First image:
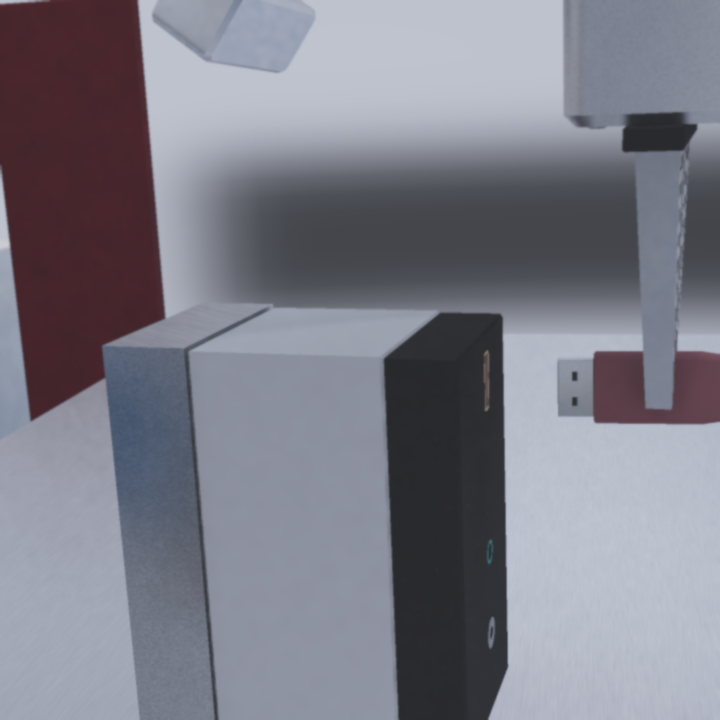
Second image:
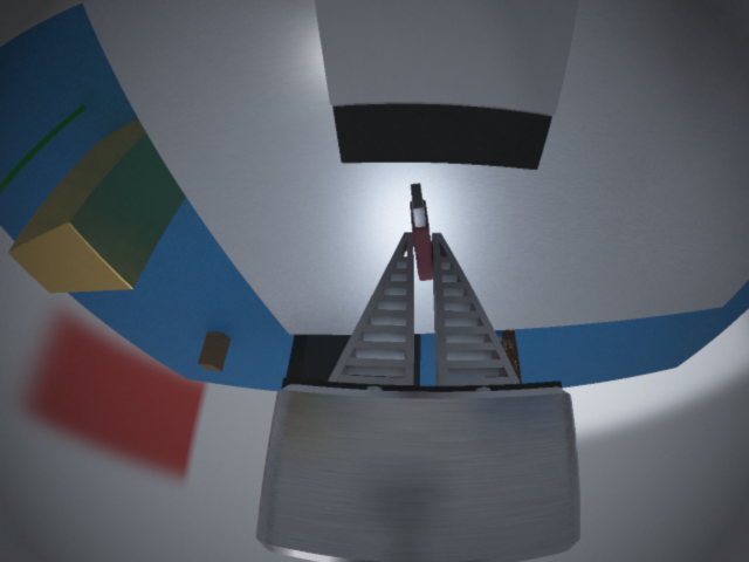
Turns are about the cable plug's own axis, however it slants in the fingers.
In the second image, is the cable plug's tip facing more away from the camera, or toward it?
Toward

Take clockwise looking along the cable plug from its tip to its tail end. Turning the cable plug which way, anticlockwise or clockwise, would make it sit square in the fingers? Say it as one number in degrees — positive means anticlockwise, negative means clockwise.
-3
